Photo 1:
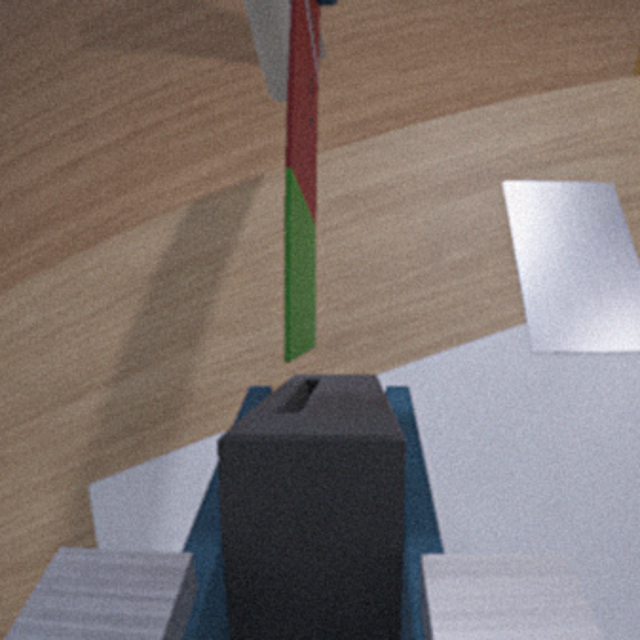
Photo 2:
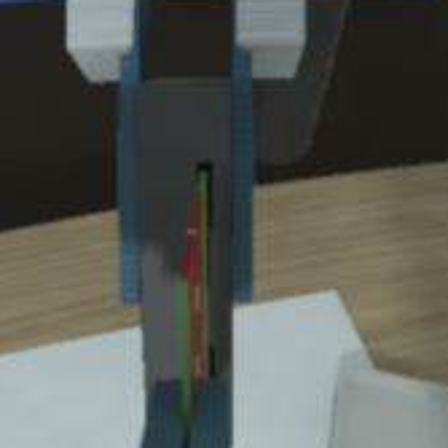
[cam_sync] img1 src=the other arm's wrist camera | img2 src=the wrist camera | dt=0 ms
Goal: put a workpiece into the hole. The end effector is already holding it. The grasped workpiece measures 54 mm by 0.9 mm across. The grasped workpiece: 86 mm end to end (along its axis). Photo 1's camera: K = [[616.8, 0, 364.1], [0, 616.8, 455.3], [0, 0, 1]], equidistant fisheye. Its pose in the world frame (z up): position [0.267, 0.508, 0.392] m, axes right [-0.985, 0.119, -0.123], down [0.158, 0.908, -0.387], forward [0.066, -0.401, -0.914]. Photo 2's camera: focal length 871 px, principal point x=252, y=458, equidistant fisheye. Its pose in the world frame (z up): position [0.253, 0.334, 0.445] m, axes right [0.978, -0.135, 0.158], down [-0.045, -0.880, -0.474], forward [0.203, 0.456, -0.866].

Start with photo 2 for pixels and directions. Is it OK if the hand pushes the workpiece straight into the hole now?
Yes. It's lined up and straight, so push it straight in.
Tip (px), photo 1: x=303, y=353
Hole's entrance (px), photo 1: x=304, y=390
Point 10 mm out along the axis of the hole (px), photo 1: x=303, y=334
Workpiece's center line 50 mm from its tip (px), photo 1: x=306, y=83
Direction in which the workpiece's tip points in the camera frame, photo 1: [-0.01, 0.98, 0.21]
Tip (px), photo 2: x=205, y=298
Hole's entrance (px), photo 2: x=205, y=290
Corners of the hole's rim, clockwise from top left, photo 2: x=196, y=162, x=212, y=161, x=214, y=409, x=200, y=409
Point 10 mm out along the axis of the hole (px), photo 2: x=204, y=303
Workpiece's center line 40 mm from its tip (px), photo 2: x=199, y=364
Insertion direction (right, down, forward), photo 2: [-0.03, -0.44, 0.90]
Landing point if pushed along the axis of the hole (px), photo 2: x=205, y=290
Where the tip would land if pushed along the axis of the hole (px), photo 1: x=304, y=390
